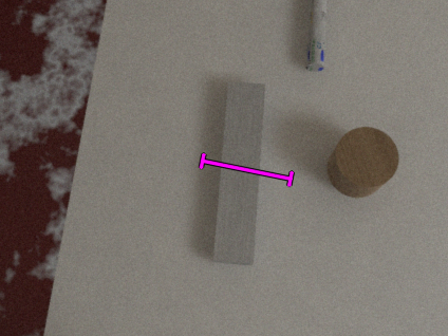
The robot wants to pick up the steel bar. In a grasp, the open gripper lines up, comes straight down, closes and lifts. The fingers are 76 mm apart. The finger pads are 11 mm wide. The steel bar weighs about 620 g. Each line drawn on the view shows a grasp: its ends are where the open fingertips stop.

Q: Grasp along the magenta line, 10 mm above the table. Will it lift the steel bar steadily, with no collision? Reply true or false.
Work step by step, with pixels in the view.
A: Open fingertips: (202, 160) and (290, 178)
Way in: clear.
The fingers overlap it by 6 mm from their tips.
Width at the pads: 33 mm
Once gripped, the pads press on it about 5° from head-on.
Weight: about 620 g
Center of mass: (240, 171), 2 mm horizontally from the middle of where it's gripped
The pads can hold that.
Answer: true
